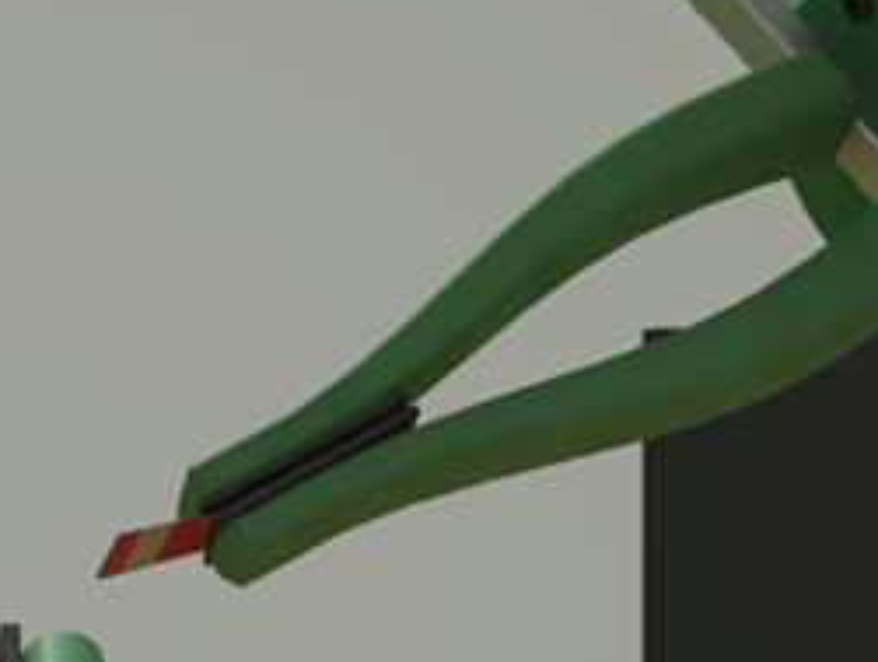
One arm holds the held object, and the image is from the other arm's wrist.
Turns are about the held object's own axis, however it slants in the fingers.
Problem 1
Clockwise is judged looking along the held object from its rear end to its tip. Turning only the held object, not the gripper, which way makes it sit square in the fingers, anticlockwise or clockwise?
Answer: anticlockwise
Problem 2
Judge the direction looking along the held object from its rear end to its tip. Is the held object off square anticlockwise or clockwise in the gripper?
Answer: clockwise
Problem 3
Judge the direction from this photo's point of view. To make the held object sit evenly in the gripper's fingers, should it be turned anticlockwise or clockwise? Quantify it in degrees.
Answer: clockwise, 8.4°
